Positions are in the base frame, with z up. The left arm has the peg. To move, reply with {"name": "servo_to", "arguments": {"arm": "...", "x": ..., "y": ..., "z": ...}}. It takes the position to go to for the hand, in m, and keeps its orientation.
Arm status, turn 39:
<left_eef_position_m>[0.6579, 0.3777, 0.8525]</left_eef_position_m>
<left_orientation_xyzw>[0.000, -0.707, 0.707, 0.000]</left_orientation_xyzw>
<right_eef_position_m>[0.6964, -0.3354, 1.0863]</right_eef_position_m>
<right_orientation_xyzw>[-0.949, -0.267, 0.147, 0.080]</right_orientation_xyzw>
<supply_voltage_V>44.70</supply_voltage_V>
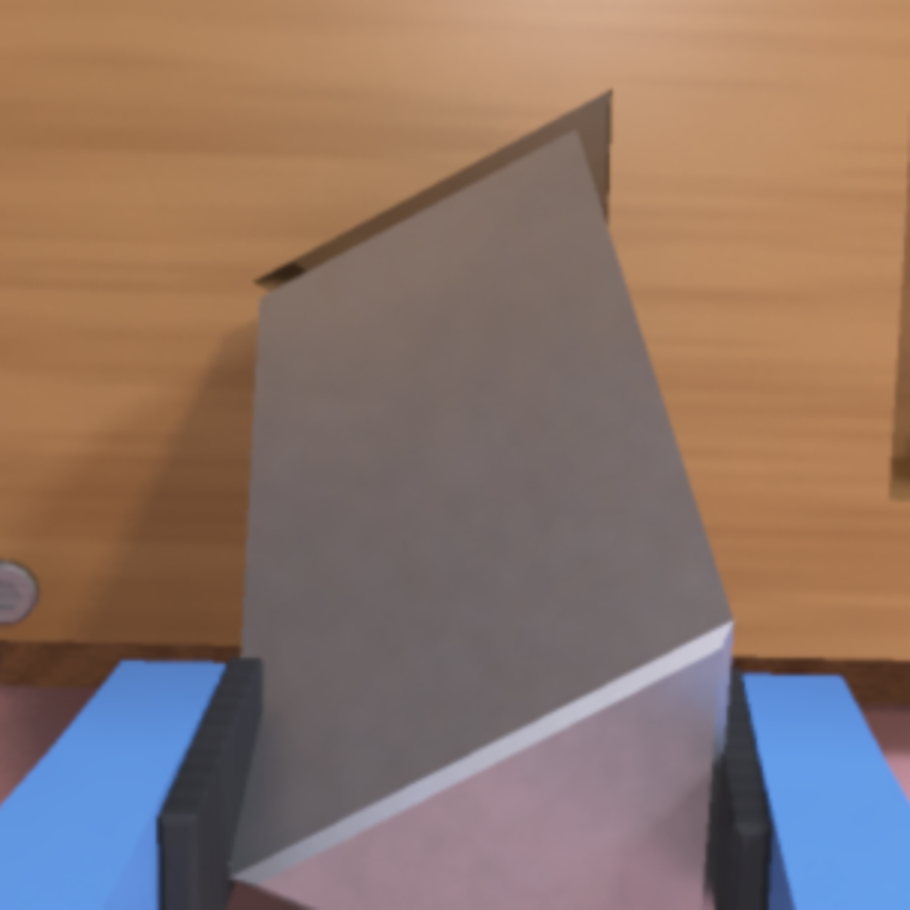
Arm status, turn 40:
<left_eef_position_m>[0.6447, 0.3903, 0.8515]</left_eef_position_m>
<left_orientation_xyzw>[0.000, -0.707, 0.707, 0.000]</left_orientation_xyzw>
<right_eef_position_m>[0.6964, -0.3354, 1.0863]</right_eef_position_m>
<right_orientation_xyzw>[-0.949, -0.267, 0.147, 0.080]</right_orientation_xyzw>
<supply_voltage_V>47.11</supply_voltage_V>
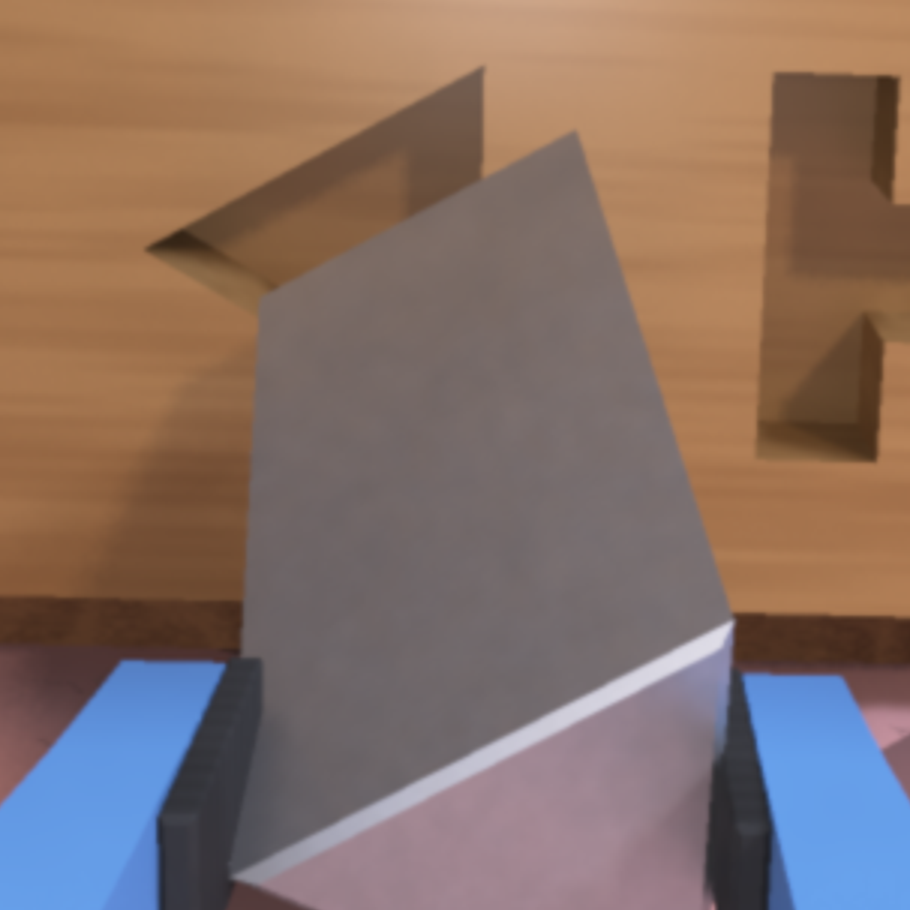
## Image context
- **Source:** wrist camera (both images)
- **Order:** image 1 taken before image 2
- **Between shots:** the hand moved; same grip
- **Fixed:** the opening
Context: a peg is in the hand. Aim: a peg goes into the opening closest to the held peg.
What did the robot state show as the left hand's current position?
[0.6447, 0.3903, 0.8515]
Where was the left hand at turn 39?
[0.6579, 0.3777, 0.8525]
